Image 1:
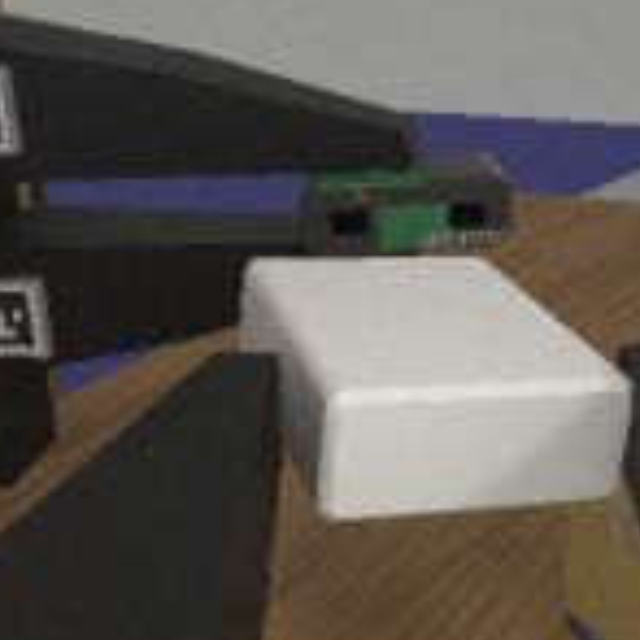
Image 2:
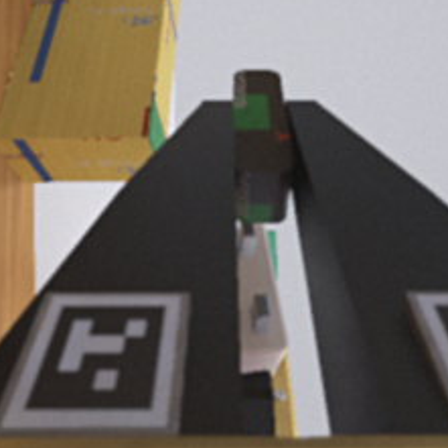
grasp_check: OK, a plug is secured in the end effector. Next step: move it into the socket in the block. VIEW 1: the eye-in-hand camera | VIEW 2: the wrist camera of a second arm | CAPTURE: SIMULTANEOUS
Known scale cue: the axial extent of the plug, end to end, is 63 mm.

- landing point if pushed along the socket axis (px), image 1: [329, 224]

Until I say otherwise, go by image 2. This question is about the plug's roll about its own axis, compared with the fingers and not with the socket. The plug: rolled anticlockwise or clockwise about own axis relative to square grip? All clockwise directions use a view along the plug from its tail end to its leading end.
clockwise

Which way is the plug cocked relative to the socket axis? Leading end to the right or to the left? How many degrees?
3° right
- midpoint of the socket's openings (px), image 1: [408, 219]
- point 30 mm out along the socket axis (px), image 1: [424, 273]
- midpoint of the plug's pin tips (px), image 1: [332, 267]

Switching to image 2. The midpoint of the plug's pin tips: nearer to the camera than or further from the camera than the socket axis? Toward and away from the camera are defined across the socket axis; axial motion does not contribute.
nearer

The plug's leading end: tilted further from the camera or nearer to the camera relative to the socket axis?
nearer
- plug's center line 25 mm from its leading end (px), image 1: [380, 325]

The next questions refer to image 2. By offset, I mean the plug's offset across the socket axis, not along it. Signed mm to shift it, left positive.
1.1 mm
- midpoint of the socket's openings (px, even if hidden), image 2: [256, 165]
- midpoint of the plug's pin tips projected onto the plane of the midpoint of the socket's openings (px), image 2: [258, 208]

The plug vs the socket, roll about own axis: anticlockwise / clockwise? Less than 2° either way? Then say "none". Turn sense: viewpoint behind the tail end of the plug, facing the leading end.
clockwise
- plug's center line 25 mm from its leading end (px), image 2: [249, 291]
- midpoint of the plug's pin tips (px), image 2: [255, 263]
